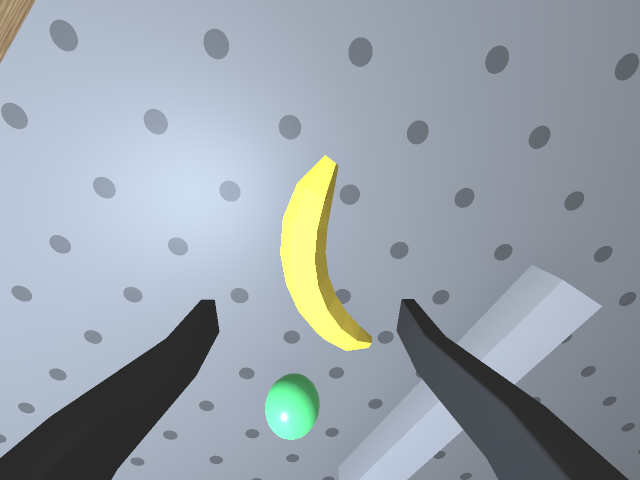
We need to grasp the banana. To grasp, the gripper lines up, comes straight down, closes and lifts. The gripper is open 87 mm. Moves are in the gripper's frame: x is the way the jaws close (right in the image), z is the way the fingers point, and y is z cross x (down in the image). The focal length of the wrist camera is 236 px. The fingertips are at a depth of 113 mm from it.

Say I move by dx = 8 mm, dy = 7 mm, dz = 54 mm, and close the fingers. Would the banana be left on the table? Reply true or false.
false
